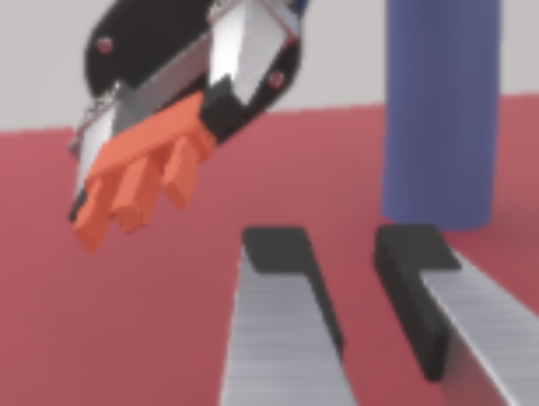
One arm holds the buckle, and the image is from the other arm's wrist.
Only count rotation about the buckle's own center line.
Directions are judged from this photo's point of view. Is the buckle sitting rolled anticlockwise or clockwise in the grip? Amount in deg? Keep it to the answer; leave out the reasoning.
10° clockwise
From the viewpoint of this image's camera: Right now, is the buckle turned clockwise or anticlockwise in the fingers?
clockwise
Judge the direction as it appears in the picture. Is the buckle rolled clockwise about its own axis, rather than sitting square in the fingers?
yes
